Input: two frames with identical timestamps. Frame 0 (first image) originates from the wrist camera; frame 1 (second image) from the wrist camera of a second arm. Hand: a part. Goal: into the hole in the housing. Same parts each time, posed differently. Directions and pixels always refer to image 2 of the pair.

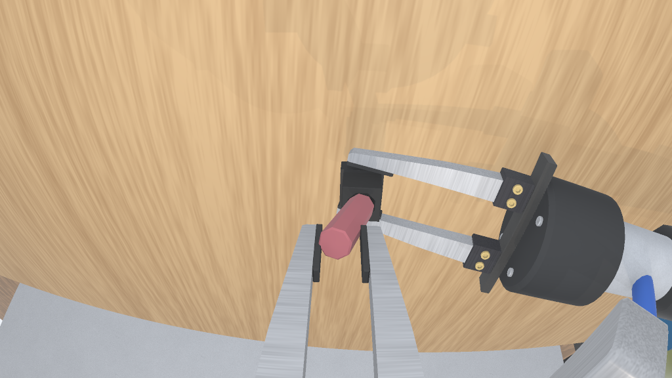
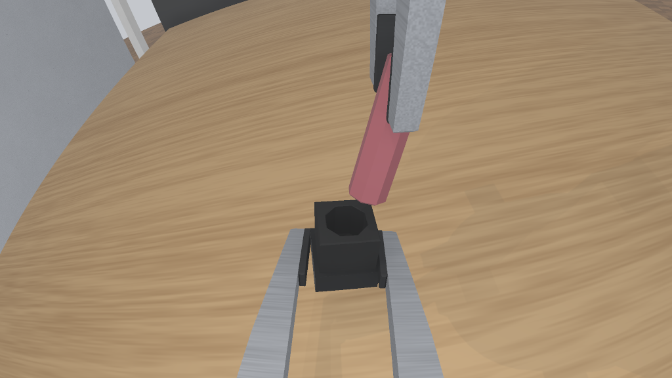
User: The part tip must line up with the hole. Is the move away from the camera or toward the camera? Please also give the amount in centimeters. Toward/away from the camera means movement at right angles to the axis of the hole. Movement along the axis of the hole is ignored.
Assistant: toward, 0.16 cm

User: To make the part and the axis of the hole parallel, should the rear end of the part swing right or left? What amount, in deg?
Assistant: left, 10°

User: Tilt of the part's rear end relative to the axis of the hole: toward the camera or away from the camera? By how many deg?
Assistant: away, 16°

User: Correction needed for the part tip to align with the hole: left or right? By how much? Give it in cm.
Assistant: left, 0.53 cm

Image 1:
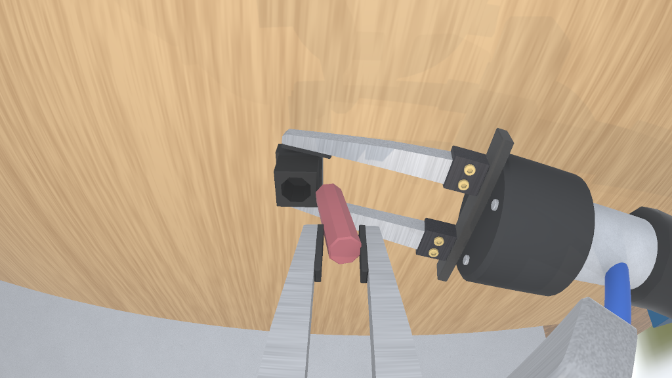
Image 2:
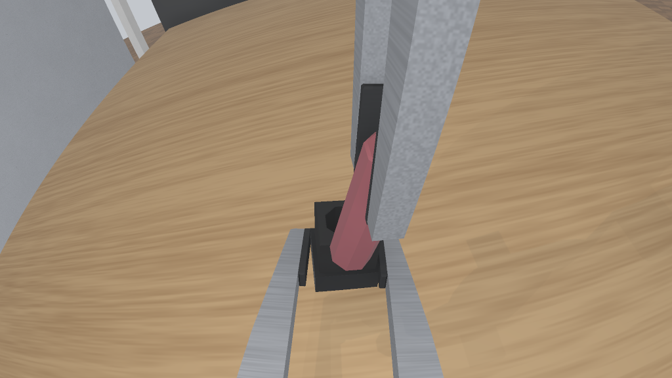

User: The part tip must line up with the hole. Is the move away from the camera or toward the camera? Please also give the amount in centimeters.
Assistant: away, 1.43 cm

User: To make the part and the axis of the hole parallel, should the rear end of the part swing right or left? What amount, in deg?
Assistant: left, 9°

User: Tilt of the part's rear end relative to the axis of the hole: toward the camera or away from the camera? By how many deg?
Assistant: toward, 8°

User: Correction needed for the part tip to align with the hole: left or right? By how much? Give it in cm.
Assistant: left, 0.20 cm

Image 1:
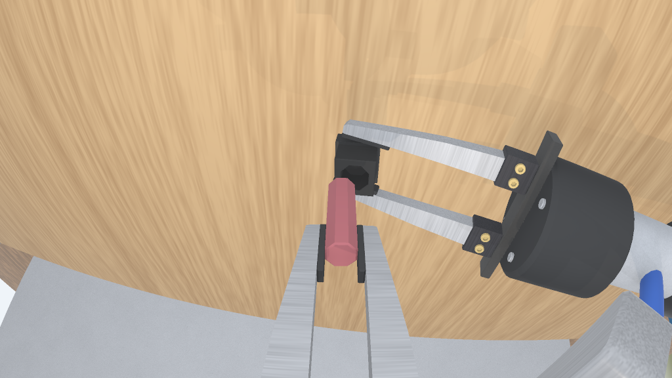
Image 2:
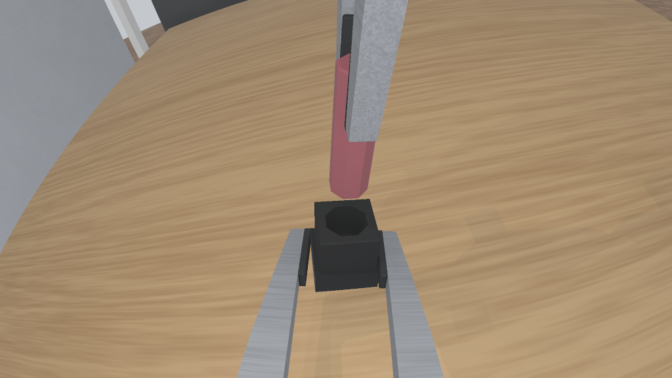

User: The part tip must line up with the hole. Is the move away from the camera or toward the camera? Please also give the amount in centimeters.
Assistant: toward, 0.48 cm

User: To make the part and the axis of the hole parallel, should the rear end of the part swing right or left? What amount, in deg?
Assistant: left, 1°

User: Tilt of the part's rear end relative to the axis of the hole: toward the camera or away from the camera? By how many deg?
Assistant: toward, 6°

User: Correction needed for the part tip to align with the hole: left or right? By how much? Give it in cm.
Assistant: right, 0.04 cm

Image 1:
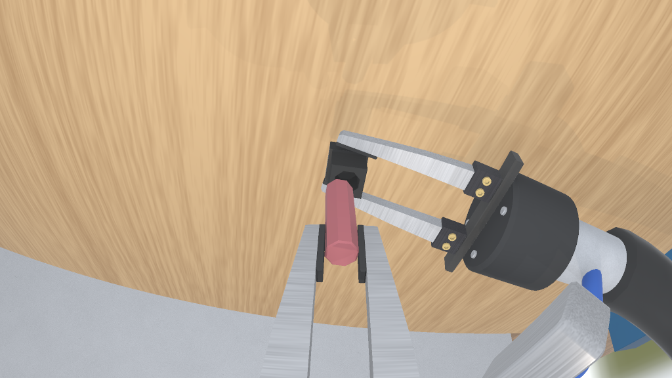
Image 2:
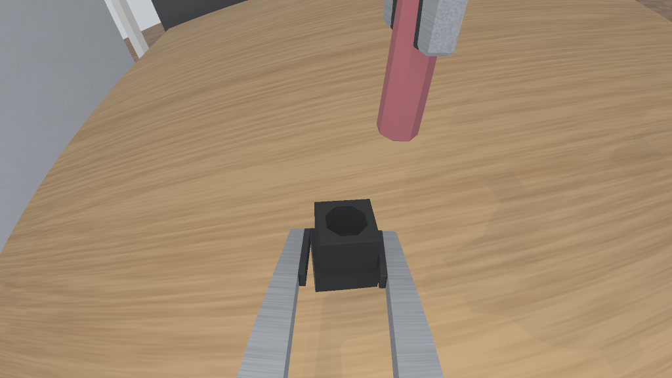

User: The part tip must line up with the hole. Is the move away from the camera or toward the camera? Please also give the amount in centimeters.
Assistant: toward, 0.94 cm

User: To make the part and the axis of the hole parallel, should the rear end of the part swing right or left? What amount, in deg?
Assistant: left, 3°

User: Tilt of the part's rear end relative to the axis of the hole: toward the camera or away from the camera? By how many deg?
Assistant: toward, 1°

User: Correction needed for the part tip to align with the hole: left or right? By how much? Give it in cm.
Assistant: left, 1.15 cm

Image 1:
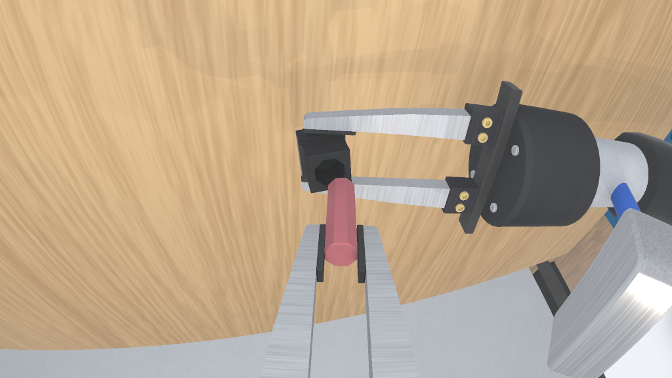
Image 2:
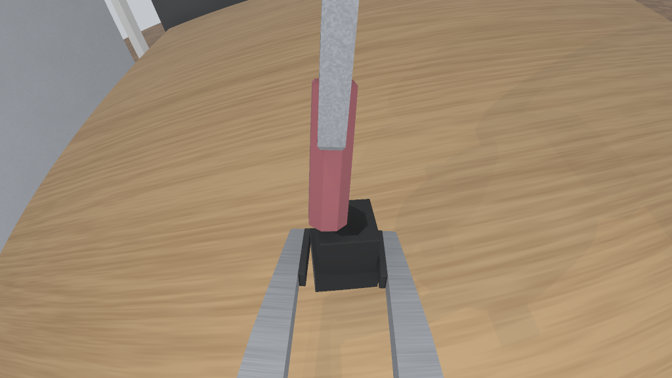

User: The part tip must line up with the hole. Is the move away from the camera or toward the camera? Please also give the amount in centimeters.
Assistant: away, 0.48 cm

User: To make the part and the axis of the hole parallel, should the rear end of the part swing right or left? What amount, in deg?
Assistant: 0°

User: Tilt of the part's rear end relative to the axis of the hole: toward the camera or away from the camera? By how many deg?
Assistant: away, 13°

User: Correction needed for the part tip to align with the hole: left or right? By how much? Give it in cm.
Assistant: right, 0.58 cm
